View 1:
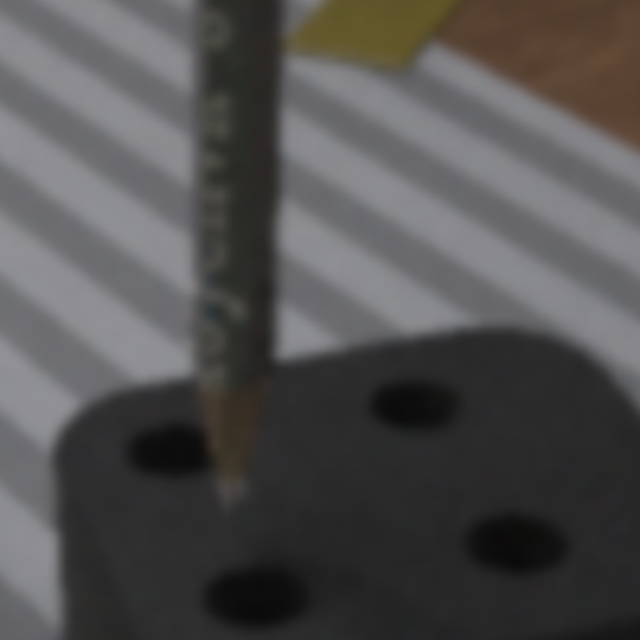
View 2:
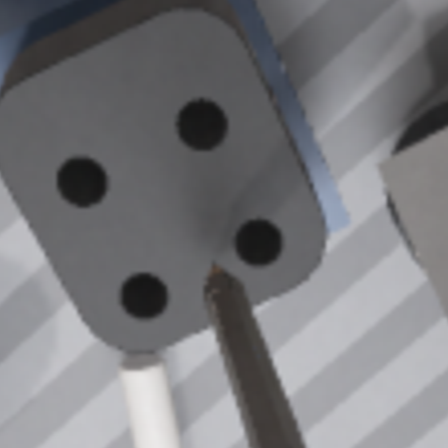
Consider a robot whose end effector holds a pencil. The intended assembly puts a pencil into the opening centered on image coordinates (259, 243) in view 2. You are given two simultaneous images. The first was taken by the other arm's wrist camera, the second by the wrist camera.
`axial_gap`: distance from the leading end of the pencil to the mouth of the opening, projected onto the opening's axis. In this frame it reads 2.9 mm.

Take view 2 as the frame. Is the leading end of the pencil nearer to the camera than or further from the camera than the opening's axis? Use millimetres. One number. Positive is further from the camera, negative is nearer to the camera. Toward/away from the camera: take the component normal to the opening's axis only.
+2
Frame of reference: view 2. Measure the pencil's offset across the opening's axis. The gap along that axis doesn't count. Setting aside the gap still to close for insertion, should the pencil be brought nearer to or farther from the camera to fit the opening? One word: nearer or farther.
nearer
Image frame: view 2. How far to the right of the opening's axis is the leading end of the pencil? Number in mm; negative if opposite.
-9
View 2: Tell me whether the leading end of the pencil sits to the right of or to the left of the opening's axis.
left
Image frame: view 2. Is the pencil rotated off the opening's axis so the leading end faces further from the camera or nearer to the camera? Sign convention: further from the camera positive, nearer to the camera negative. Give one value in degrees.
+1
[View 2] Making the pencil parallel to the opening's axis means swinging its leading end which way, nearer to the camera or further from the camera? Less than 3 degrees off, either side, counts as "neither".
neither
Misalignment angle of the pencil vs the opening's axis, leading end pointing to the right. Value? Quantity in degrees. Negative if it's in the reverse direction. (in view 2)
-4
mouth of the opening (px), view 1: x=256, y=596
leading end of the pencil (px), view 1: x=231, y=508
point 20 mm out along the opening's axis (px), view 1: x=255, y=395
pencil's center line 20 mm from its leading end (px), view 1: x=233, y=316
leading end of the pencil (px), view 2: x=213, y=265
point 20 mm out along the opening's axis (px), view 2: x=267, y=278
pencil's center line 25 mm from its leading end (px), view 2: x=228, y=308
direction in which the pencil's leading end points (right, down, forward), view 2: [-0.19, -0.47, 0.86]
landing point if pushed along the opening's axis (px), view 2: x=213, y=260
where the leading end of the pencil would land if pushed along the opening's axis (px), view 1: x=231, y=536
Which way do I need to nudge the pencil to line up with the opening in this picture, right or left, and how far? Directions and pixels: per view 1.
Right, 2 mm
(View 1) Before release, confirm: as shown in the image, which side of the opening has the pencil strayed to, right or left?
Left
